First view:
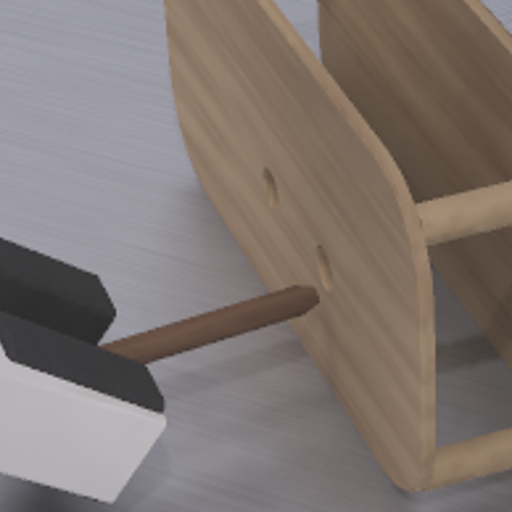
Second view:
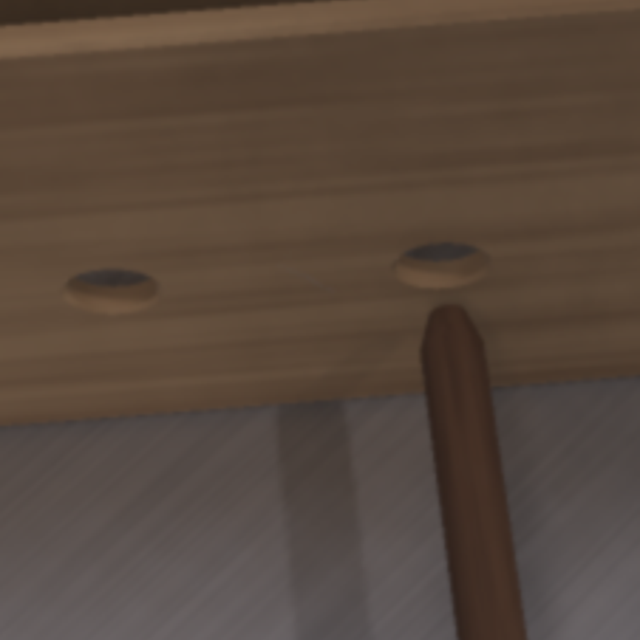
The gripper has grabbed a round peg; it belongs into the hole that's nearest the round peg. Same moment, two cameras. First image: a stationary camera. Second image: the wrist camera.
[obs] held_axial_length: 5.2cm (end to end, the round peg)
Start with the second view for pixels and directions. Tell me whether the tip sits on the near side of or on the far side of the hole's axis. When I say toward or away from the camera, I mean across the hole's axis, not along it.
far side
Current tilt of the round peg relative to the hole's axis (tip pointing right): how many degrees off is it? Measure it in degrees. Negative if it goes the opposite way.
-5
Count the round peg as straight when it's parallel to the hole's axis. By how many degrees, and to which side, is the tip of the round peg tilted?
5° to the left
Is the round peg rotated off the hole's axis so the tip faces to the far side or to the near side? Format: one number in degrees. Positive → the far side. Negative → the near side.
0
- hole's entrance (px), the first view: (324, 268)
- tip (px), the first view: (315, 295)
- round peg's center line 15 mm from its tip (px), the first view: (210, 327)
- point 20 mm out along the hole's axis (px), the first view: (177, 304)
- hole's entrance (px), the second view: (442, 266)
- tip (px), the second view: (447, 312)
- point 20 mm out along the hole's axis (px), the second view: (457, 583)
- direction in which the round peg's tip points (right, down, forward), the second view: [-0.15, -0.82, 0.56]
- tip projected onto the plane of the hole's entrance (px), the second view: (446, 293)
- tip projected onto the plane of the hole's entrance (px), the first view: (325, 292)
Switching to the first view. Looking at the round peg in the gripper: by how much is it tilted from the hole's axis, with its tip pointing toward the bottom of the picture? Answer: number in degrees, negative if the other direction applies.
-3
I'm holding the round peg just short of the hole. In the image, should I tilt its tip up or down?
Down
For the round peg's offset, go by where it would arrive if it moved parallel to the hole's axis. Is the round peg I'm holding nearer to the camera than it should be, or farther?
It's farther than it should be.
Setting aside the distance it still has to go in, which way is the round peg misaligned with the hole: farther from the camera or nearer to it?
Farther
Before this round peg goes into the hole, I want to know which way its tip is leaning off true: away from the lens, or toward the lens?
Away from the lens
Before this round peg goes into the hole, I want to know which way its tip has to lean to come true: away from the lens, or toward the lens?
Toward the lens
